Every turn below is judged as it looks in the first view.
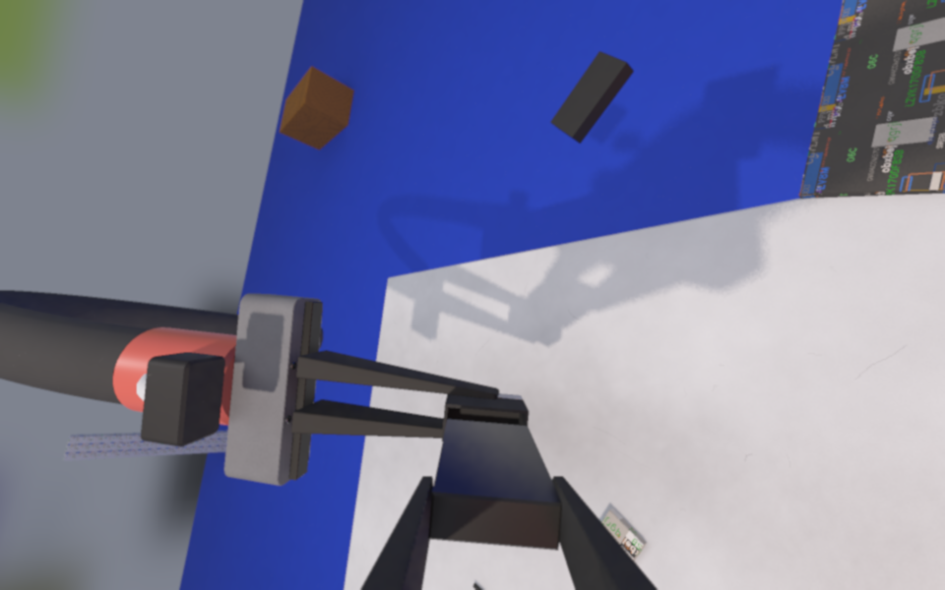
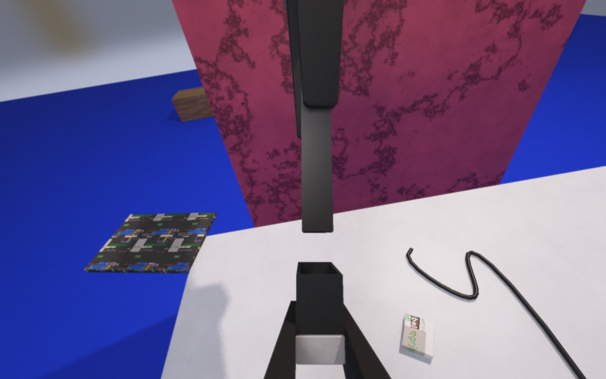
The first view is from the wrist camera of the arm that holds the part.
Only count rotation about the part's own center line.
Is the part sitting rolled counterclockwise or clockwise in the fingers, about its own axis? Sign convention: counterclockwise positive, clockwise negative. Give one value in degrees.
-5
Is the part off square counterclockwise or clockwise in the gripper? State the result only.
Clockwise
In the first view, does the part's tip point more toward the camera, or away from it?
Away
